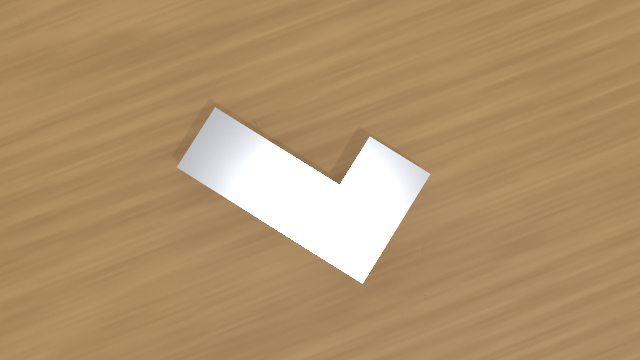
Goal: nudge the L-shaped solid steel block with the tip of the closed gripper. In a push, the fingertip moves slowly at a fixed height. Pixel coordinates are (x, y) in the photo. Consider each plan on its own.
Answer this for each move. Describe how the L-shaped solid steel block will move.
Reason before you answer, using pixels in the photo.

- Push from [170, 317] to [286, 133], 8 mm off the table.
Center of mass: [308, 192]
Looking along the push, its line passes 17 mm left of the center of mass.
Pushing on the left turns it clockwise.
Answer: It slides, and turns clockwise by about 50° (seen from above).

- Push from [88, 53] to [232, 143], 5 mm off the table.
Center of mass: [308, 192]
Looking along the push, its line passes 1 mm left of the center of mass.
That leaves almost no lever to turn it.
Answer: It slides along with almost no turn.
